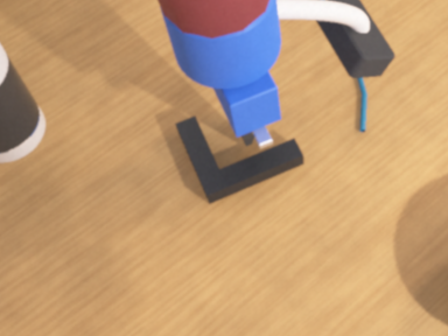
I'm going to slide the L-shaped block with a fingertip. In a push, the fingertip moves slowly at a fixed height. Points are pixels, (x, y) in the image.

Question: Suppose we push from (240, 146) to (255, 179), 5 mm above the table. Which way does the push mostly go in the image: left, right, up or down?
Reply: down

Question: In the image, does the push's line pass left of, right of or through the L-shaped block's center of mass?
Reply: Right of it

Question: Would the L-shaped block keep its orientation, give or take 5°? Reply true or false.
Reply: false
